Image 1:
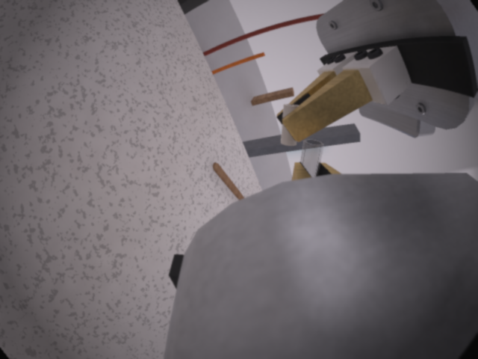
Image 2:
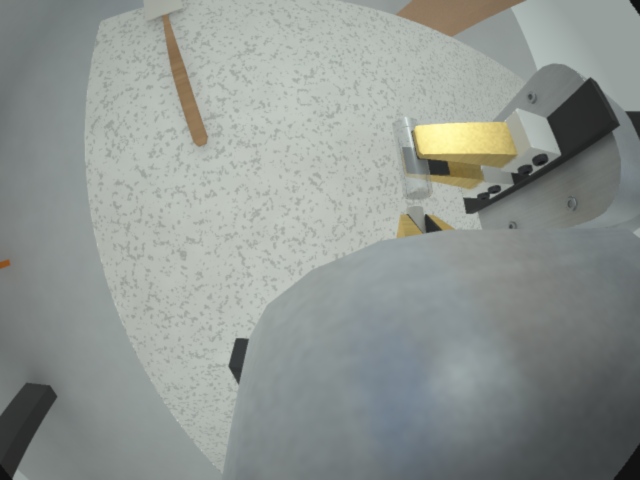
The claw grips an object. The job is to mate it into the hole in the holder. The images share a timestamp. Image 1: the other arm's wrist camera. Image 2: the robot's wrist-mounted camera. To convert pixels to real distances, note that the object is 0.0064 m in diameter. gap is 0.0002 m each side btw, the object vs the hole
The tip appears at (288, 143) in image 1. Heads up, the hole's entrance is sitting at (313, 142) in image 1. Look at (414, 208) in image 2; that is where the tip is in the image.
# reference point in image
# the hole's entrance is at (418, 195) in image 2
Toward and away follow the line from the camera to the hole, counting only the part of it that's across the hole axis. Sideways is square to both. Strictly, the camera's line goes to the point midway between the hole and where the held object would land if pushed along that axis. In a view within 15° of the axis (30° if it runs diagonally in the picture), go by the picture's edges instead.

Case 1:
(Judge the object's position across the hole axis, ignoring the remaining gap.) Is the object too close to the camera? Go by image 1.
Yes.
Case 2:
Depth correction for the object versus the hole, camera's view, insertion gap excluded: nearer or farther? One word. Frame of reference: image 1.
farther
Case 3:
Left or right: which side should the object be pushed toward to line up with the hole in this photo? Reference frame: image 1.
right
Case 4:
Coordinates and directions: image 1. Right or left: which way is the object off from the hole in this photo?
It's off to the left.
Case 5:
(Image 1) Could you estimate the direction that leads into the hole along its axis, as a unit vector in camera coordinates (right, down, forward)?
[0.00, 0.89, 0.45]
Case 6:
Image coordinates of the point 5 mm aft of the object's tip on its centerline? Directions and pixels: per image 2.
(415, 222)
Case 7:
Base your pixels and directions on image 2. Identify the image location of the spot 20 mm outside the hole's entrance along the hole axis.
(424, 264)
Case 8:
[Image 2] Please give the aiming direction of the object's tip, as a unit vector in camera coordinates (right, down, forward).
[-0.01, -0.98, 0.21]
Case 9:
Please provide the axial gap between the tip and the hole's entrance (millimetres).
0.2
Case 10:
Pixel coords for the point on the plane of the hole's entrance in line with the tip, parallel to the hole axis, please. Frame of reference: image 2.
(414, 208)
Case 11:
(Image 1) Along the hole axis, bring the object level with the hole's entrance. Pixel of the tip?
(288, 143)
